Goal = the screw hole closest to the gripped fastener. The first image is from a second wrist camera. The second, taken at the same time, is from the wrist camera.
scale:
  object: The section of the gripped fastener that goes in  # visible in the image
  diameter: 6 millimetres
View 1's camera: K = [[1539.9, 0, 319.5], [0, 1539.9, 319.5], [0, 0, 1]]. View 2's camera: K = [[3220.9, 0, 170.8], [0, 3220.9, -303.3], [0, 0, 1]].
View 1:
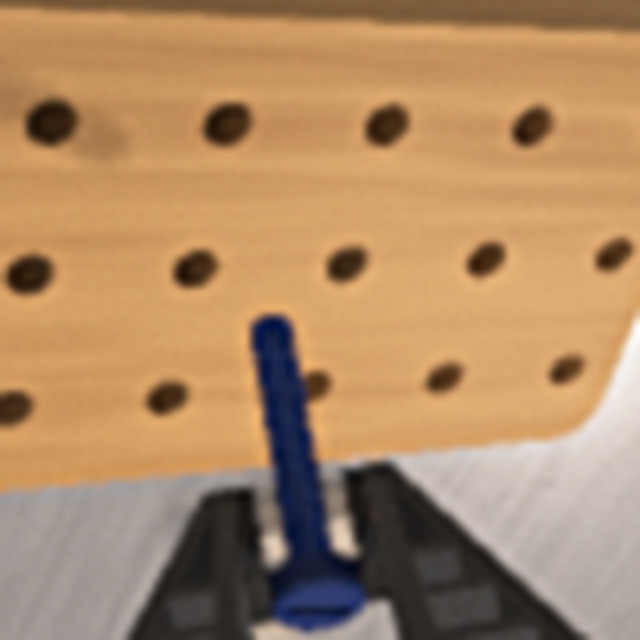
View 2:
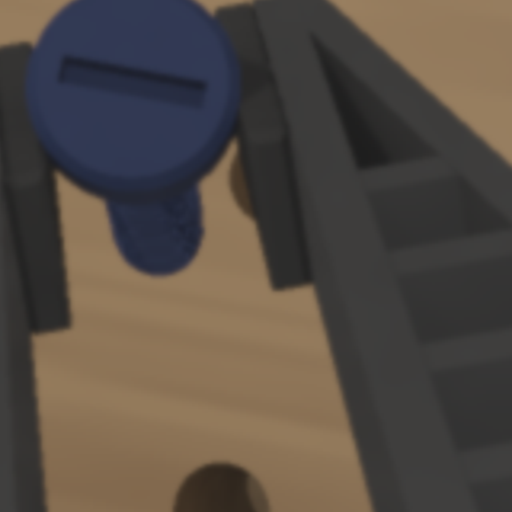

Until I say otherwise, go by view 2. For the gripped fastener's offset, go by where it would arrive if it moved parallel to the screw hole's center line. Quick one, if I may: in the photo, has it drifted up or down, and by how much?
Down, 4 mm
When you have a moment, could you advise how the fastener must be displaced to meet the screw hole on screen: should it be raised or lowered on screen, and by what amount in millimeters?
Raised, 4 mm
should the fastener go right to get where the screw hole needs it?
yes
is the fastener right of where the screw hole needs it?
no
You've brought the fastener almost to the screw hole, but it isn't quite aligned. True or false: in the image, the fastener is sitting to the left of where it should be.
True
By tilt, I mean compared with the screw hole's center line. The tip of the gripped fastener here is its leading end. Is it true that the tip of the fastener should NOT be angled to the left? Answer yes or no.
yes
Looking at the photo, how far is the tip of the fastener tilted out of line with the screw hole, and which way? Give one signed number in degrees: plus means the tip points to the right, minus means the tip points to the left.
-11°
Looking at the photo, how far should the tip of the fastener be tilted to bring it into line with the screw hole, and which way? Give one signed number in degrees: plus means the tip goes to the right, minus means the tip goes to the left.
11°
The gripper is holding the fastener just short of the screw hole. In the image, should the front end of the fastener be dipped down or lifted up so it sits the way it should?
up
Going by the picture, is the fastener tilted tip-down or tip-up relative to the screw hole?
tip-down
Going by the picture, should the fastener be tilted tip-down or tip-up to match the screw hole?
tip-up
